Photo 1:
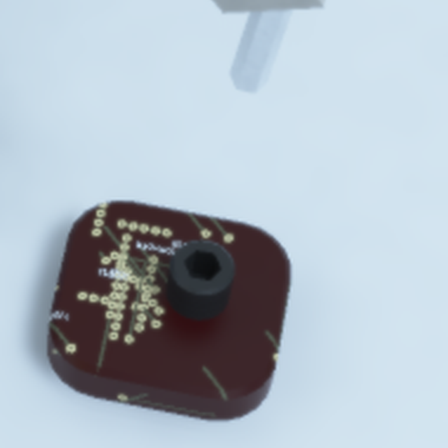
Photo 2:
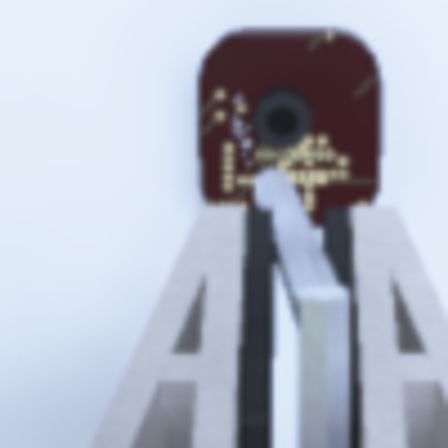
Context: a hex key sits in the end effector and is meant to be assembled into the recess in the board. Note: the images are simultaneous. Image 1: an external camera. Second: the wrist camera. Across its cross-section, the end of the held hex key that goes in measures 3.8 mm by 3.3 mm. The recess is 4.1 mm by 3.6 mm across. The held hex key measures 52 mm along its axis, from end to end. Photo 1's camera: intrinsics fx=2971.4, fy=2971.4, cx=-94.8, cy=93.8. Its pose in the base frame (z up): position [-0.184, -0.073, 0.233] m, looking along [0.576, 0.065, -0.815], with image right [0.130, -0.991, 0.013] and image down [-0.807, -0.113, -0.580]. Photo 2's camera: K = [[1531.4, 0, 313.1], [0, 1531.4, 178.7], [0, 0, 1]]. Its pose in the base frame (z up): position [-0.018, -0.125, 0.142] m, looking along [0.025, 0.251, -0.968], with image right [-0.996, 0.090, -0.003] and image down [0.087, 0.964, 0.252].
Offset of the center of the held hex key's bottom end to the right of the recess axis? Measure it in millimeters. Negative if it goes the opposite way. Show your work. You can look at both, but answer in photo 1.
Tip at [247, 78], recess at [202, 265]
Gap along the axis ≈ 34.6 mm
Pushed straight in, it lands at [213, 265]
Its miss has a component of 10.9 px to the right
Scale that way ≈ 9.34 px/mm
Offset = 10.9 / 9.34 = 1.2 mm
Final answer: 1.2
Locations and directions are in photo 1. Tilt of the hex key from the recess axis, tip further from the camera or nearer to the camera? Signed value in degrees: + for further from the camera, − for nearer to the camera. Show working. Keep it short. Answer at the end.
Tip at [247, 78]
10 mm back along its center line: [265, 27]
If it were straight, that would be at [259, 17]
The difference has a component of 8.1 px nearer to the camera
At about 8.32 px/mm, that's 8.1 / 8.32 = 1.0 mm
Its rear end leans asin(1.0 / 10) = 6° that way, so its tip points further from the camera
Final answer: 6
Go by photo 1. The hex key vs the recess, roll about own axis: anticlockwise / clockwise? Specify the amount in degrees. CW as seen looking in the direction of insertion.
0°
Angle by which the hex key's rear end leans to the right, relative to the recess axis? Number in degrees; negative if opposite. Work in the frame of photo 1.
4
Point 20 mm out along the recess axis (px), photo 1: [221, 161]
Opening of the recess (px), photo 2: [282, 121]
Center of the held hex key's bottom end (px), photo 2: [272, 185]
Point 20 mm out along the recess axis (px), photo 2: [277, 161]
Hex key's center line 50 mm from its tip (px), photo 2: [322, 319]
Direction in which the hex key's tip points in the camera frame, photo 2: [-0.09, -0.17, 0.98]
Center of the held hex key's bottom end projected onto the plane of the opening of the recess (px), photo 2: [280, 112]
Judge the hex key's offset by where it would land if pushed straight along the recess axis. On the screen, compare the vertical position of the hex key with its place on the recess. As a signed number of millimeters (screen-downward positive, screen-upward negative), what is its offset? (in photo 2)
-1.2 mm
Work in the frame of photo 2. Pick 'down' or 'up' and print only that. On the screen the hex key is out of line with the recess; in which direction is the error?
up
